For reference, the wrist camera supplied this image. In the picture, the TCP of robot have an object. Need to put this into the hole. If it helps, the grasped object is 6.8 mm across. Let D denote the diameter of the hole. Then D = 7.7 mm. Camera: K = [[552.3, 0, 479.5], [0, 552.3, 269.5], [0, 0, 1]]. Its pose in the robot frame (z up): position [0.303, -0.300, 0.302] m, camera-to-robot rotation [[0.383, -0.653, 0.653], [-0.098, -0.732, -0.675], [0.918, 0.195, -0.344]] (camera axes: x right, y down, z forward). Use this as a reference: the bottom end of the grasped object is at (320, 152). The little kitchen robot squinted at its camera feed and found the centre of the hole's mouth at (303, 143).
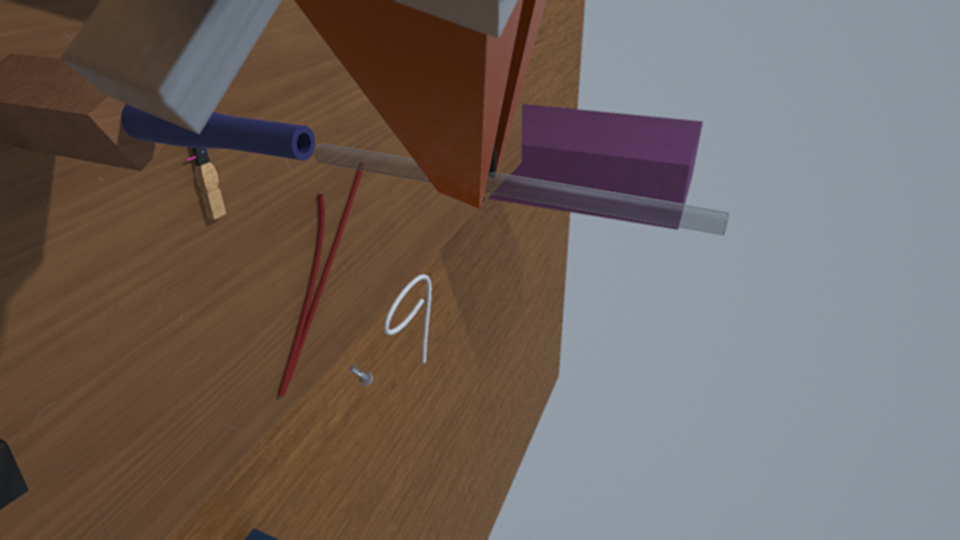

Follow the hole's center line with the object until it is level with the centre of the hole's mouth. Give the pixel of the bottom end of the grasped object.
(300, 150)

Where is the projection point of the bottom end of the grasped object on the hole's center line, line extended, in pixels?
(323, 146)

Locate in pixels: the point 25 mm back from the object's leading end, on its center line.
(382, 163)

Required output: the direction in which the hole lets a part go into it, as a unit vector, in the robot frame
[0.00, 0.00, -1.00]

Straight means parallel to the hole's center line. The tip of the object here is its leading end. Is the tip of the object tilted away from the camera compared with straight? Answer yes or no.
no

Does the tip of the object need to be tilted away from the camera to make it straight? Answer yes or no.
yes

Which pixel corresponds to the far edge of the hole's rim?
(310, 144)

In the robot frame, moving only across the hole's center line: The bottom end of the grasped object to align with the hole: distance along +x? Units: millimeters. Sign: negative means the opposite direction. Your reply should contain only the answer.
3

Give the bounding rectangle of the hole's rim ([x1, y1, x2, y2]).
[296, 132, 310, 153]

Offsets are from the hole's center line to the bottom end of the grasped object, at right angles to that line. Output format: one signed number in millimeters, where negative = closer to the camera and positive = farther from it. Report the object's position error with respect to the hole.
-2

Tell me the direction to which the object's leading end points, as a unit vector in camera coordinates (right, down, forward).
[-0.93, -0.21, 0.30]

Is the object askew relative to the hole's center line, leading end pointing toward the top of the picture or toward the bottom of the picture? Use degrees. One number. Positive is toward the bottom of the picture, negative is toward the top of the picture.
-1.2

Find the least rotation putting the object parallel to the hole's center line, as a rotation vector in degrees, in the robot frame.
[-2, -1, 0]
